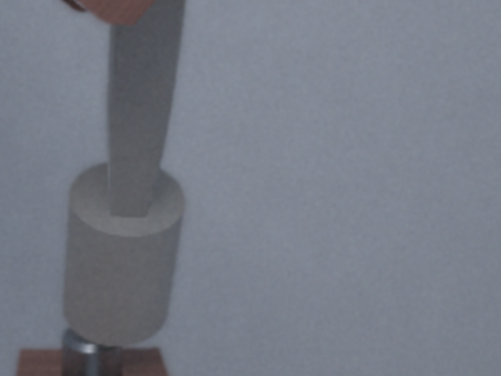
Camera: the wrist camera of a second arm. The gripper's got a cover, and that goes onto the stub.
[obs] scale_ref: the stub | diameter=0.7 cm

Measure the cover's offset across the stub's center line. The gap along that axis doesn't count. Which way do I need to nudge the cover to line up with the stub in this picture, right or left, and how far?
Left, 2 mm

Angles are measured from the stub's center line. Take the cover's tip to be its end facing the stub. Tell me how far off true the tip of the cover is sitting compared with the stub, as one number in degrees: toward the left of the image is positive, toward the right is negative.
3°

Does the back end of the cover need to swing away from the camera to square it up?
Yes

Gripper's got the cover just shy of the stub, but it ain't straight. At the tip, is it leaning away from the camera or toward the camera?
Away
